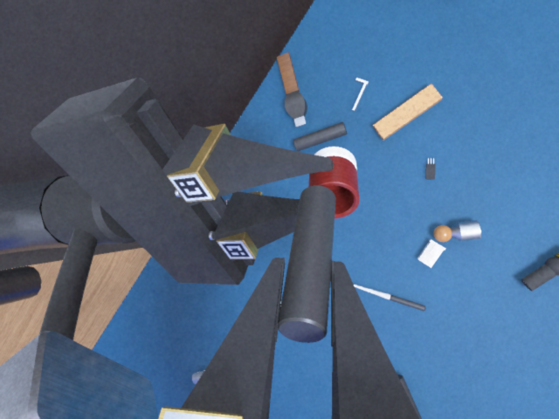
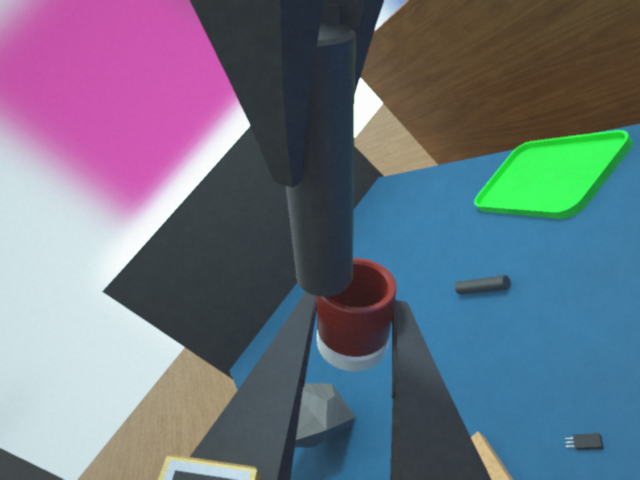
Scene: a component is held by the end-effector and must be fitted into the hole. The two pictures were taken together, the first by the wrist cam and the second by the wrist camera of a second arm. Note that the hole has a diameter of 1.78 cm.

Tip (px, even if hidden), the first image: (317, 197)
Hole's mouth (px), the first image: (333, 201)
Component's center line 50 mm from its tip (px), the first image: (304, 305)
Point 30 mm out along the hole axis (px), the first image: (334, 257)
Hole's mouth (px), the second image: (356, 282)
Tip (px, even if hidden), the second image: (324, 277)
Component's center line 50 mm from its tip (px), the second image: (314, 85)
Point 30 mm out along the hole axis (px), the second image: (363, 187)
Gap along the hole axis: 4.9 mm
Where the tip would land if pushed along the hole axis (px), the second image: (324, 290)
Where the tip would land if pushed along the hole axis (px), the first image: (318, 190)
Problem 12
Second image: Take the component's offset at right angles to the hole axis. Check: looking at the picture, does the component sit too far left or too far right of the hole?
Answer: Too far left
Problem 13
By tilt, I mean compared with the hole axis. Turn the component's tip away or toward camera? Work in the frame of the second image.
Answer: toward
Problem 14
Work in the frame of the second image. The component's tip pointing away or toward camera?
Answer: away
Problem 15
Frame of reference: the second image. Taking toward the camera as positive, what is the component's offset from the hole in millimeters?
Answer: 3.9 mm
